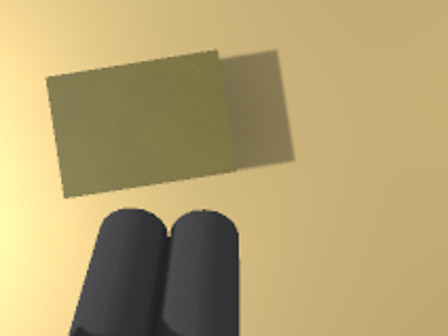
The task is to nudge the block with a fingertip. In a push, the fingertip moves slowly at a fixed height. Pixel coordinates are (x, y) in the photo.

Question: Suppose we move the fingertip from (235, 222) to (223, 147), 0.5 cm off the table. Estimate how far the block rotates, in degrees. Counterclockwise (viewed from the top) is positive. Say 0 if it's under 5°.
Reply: 21
